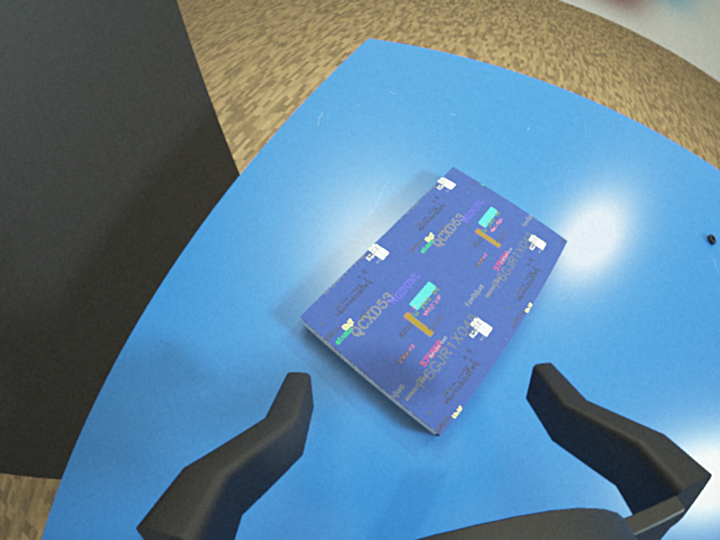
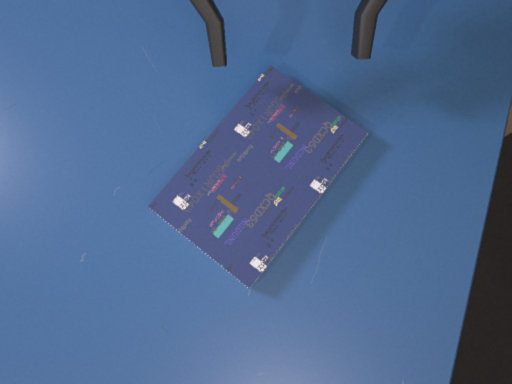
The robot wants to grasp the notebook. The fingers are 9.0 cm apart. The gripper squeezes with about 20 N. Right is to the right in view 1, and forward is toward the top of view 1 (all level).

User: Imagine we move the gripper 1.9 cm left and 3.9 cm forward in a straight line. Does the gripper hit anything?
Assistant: No.
